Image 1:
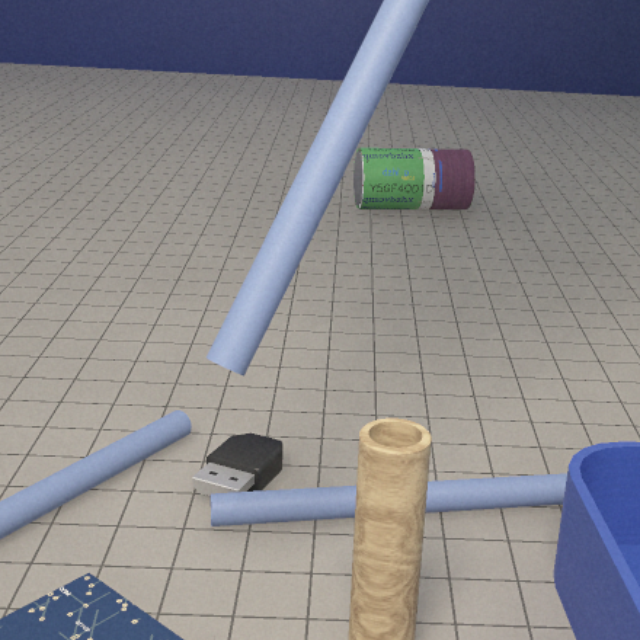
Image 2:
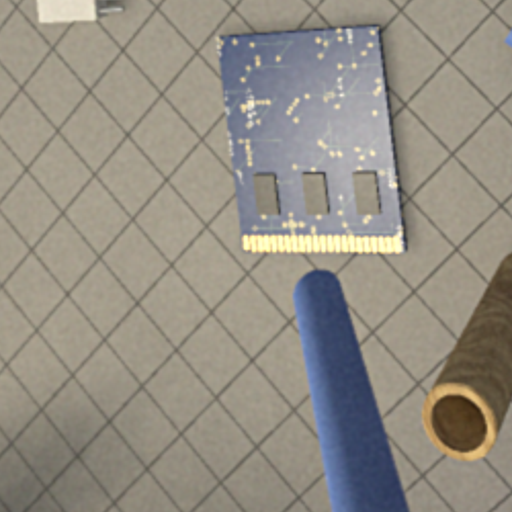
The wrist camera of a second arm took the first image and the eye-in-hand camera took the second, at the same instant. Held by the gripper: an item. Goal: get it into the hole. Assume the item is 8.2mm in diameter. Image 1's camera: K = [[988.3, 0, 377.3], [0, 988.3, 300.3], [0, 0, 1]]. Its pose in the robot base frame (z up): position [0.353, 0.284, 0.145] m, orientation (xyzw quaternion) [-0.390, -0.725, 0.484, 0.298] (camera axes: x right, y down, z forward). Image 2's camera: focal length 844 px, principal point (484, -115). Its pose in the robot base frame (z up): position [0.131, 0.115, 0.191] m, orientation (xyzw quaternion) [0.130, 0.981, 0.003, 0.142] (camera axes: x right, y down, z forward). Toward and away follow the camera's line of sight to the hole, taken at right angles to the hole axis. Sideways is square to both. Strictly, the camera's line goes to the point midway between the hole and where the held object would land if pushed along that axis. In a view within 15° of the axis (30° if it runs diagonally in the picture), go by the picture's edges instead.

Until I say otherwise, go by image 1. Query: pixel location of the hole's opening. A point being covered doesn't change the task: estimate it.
(395, 434)

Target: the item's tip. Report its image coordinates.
(225, 366)

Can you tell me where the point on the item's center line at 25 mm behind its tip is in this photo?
(281, 252)

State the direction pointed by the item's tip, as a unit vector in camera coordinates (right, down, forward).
[-0.43, 0.90, -0.09]

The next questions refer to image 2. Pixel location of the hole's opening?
(458, 423)

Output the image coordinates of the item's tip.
(317, 292)

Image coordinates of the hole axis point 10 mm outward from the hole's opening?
(440, 462)

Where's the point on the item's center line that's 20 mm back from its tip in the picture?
(333, 356)

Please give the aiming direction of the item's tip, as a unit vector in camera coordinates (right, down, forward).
[-0.30, -0.02, 0.95]

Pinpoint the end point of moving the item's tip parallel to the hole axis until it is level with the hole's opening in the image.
(345, 263)

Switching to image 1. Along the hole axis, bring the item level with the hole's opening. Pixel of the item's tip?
(225, 416)

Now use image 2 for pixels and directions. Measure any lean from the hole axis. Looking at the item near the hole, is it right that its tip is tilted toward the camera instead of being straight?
No

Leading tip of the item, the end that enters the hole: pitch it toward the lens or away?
Toward the lens

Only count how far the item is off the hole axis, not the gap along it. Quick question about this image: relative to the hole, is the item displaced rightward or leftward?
It's displaced leftward.

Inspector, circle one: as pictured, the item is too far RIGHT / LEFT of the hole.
Left

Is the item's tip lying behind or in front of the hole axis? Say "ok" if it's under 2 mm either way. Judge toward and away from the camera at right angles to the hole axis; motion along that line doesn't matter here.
in front

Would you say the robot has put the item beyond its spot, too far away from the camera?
No

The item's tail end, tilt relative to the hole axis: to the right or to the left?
right

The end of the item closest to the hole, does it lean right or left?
It leans left.

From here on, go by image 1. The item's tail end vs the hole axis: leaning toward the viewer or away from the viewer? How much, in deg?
away, 25°
